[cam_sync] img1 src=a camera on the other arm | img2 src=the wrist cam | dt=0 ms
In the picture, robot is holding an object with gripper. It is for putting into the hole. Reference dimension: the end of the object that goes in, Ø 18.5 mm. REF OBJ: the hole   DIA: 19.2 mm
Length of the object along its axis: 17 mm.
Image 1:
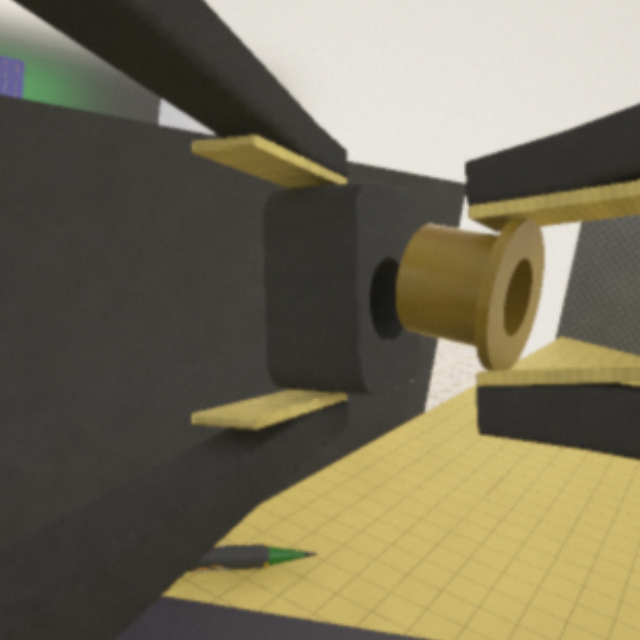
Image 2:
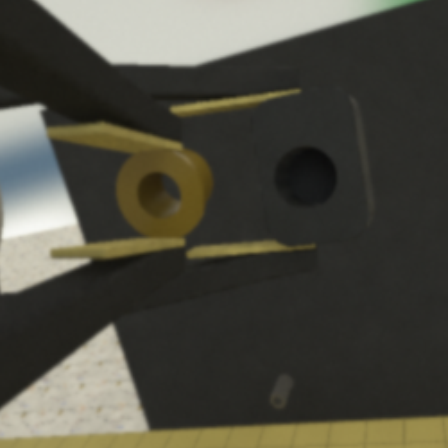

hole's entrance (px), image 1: (389, 299)
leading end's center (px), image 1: (422, 278)
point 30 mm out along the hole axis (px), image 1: (520, 300)
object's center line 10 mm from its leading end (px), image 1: (477, 289)
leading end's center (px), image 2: (182, 180)
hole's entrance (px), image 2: (305, 177)
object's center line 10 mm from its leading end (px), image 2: (169, 188)
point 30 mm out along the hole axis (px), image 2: (284, 182)
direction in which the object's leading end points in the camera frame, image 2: [0.34, -0.29, 0.89]
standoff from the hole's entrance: 22.1 mm
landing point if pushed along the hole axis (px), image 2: (208, 177)
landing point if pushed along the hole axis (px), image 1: (314, 280)

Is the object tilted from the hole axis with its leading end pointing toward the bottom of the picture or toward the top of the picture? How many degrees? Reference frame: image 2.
up, 11 deg

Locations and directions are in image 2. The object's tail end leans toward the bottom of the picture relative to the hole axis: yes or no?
yes

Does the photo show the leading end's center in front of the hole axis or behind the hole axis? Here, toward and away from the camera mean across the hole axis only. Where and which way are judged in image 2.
behind

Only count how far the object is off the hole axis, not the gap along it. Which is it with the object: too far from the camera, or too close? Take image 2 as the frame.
Too far from the camera, 31.1 mm.

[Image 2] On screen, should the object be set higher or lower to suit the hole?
lower

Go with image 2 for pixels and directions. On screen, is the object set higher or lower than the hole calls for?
higher
